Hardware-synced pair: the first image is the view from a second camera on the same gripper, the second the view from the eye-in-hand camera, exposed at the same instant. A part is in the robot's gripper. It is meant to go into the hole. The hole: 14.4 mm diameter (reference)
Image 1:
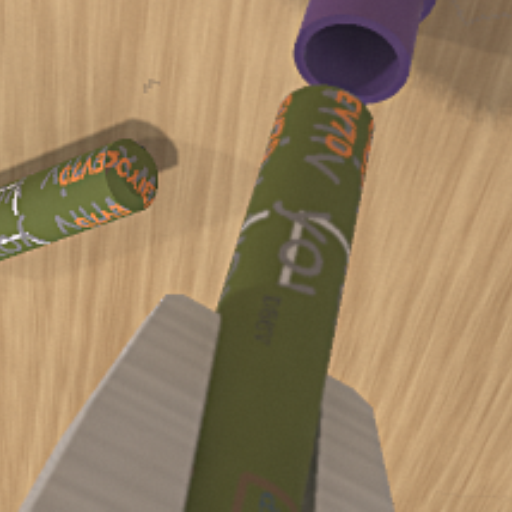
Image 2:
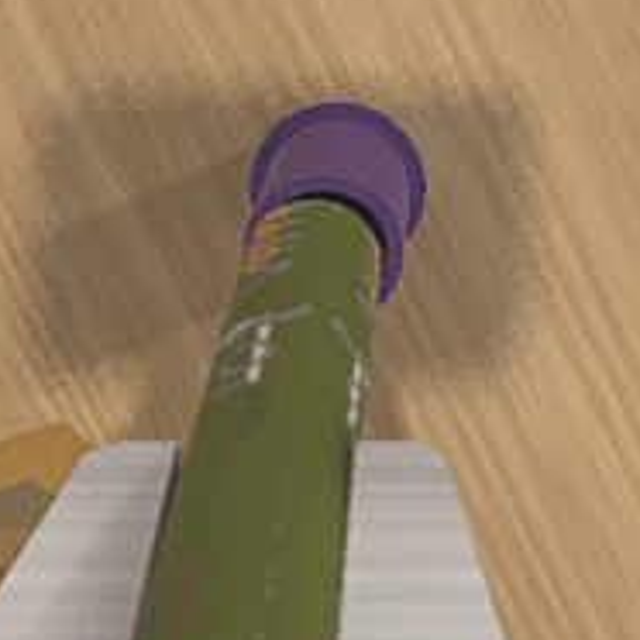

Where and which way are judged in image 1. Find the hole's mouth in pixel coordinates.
[351, 61]

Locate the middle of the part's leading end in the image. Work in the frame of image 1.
[327, 113]

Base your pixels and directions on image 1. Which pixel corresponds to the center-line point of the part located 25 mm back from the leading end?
[294, 247]

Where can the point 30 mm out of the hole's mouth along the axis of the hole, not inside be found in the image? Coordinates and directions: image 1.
[309, 217]

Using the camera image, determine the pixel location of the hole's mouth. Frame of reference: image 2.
[323, 252]

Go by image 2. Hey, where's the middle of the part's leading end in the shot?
[315, 253]

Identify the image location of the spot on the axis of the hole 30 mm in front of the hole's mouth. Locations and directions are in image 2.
[294, 385]

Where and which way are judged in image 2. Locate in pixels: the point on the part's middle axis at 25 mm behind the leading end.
[289, 382]

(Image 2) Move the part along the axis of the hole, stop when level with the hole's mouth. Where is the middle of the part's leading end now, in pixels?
[322, 222]

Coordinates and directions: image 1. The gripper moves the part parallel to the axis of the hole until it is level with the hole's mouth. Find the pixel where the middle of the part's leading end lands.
[338, 74]

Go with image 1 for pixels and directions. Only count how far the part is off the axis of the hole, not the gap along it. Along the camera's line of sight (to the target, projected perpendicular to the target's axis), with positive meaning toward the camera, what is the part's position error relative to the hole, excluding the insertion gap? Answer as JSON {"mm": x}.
{"mm": -3.3}

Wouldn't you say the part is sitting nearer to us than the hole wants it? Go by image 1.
No

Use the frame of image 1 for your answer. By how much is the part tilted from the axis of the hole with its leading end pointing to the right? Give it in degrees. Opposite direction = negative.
-1

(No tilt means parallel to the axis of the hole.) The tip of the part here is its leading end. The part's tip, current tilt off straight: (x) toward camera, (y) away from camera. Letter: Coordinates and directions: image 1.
y

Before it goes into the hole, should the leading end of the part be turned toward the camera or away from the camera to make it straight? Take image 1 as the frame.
toward

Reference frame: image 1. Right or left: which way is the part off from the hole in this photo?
It's off to the left.

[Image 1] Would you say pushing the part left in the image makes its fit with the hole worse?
Yes

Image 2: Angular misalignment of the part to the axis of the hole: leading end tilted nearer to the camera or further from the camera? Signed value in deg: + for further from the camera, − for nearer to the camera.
-3

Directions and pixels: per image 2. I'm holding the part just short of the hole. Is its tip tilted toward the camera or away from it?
Toward the camera.

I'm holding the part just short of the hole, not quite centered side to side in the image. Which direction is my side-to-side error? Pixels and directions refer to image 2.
Leftward.
